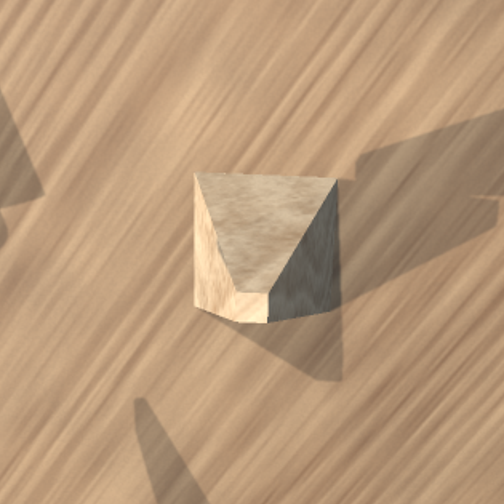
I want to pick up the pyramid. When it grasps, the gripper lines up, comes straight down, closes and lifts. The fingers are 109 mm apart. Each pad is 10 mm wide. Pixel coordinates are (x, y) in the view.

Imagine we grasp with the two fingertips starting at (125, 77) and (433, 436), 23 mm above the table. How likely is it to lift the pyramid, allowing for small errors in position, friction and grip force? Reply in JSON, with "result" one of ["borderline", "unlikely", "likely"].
{"result": "unlikely"}
